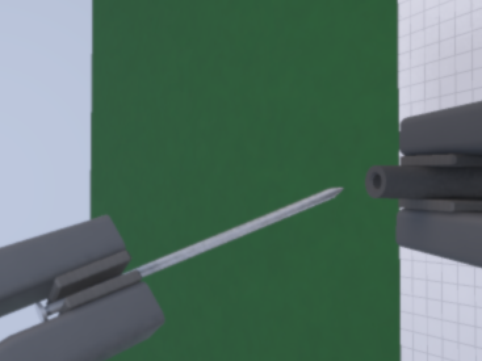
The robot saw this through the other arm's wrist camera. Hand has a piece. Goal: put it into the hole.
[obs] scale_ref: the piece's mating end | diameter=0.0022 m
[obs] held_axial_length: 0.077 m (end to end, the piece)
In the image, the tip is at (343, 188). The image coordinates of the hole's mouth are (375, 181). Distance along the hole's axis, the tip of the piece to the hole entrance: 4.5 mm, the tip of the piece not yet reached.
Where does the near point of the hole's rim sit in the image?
(380, 181)
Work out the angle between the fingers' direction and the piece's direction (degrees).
2
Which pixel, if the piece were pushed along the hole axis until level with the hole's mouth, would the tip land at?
(362, 188)
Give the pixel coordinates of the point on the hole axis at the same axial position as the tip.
(354, 181)
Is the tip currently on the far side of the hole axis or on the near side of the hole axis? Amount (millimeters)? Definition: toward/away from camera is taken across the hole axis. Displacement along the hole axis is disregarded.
4 mm to the far side
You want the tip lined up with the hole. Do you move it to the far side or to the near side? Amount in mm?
4 mm to the near side
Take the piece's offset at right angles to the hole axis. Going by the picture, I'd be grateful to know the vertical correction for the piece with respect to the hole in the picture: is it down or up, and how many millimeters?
Up, 2 mm
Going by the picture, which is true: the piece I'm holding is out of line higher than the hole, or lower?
lower
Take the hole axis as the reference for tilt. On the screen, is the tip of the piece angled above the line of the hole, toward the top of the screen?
Yes
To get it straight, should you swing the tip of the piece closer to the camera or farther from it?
closer
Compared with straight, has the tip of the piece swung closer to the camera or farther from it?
farther
